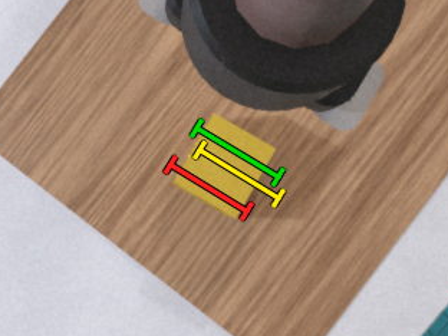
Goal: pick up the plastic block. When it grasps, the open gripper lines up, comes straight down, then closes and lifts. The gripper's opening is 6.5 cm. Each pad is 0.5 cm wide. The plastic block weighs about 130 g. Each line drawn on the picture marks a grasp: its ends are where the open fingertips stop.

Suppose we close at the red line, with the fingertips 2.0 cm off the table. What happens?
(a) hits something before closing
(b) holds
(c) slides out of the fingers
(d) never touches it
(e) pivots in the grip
b
